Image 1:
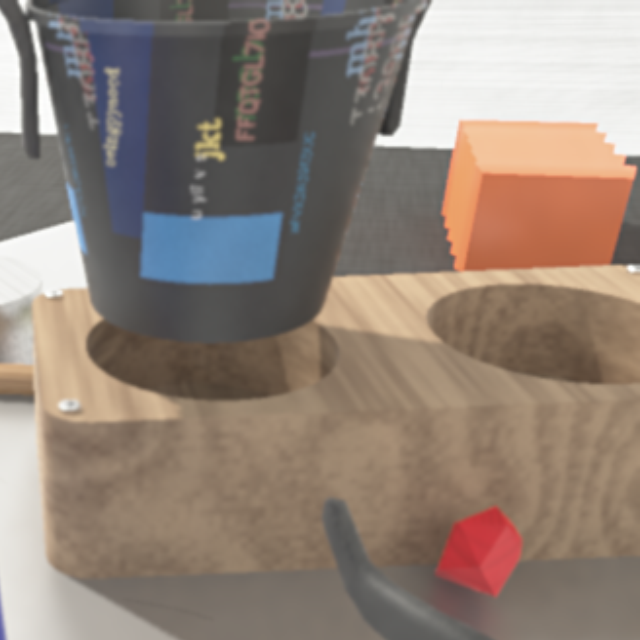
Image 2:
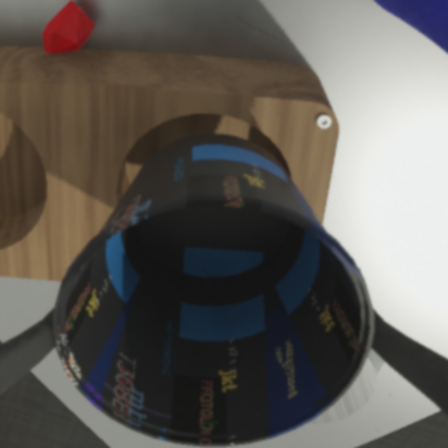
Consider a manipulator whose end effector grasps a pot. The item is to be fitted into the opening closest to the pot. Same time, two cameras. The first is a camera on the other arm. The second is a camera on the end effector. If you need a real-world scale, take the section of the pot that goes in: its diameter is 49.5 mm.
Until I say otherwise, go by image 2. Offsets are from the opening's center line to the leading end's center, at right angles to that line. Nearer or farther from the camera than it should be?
nearer
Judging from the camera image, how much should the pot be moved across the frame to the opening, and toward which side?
2.3 mm toward the left
